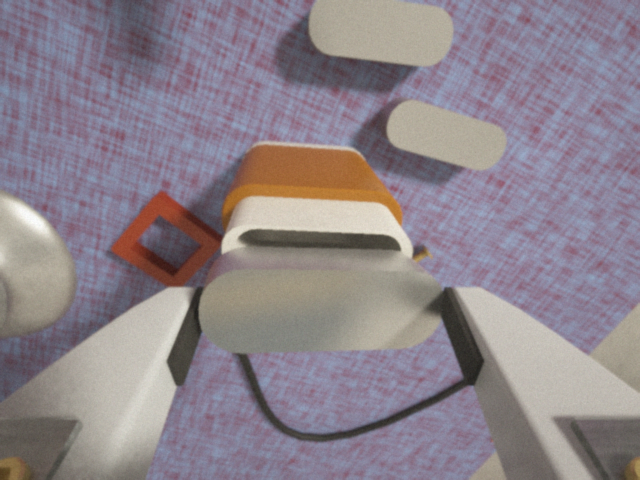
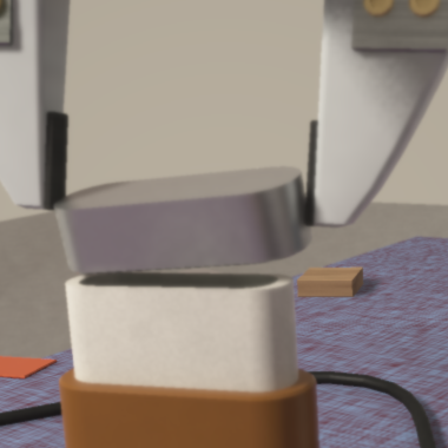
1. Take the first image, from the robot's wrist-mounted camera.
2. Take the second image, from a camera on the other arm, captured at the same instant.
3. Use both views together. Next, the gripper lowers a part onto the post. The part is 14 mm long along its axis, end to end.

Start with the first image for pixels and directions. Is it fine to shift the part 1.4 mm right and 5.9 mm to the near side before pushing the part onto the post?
Not yet. Tilt the part's rear end 6° left and 8° to the far side, pivoting on its leading end. Then make that move, and slide it straight on.
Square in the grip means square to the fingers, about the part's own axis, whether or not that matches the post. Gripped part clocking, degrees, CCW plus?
-5°
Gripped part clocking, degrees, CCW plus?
-5°
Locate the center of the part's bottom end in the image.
(318, 284)
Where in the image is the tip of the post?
(319, 254)
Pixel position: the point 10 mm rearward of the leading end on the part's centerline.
(325, 303)
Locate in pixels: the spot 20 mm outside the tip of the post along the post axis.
(327, 302)
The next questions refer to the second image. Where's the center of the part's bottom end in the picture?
(187, 253)
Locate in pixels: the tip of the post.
(176, 280)
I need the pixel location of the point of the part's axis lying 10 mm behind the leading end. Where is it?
(177, 205)
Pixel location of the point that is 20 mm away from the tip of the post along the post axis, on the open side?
(168, 179)
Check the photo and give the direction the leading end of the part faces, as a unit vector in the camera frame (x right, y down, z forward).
[0.19, 0.92, 0.33]
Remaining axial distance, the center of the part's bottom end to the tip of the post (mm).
4.3 mm
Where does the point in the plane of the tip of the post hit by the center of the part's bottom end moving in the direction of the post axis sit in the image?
(188, 274)
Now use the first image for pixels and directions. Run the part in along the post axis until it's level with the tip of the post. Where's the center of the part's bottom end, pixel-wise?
(317, 275)
